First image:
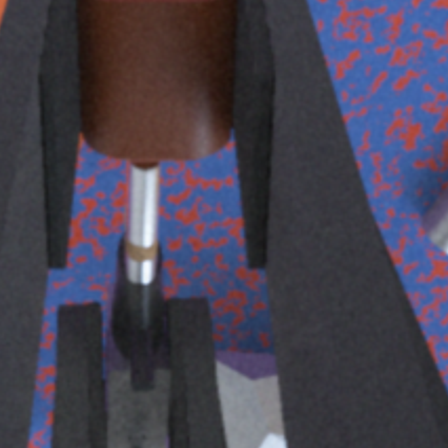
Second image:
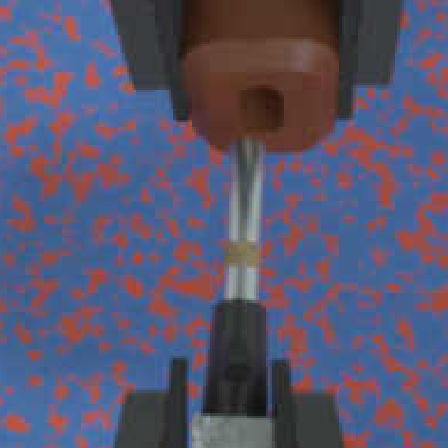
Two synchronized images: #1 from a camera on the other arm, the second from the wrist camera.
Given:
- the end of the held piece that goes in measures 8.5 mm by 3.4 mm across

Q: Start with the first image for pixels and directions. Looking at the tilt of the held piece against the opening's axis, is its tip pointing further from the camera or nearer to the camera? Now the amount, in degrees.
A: Nearer, 1°

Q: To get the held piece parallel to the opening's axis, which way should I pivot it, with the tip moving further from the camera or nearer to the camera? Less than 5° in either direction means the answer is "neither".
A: neither

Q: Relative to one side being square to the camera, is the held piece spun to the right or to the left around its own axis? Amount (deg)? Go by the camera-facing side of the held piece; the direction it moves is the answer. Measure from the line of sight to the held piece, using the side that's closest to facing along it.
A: Right, 4°

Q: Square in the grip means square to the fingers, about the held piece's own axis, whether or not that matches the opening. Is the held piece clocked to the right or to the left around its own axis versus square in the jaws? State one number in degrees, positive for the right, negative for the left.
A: 0
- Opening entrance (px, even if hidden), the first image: (156, 111)
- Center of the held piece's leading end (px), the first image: (144, 144)
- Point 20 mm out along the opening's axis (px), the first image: (156, 248)
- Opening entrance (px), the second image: (261, 110)
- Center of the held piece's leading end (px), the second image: (247, 154)
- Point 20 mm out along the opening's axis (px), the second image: (259, 293)
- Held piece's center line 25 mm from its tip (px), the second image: (235, 394)
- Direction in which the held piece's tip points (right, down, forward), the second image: [0.05, -0.95, 0.29]
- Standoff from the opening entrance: 5 mm
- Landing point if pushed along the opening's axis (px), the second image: (248, 111)
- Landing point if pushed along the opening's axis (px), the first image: (143, 109)

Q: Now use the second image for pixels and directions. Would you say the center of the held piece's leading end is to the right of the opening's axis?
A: No

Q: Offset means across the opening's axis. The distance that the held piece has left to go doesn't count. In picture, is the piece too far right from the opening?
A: No
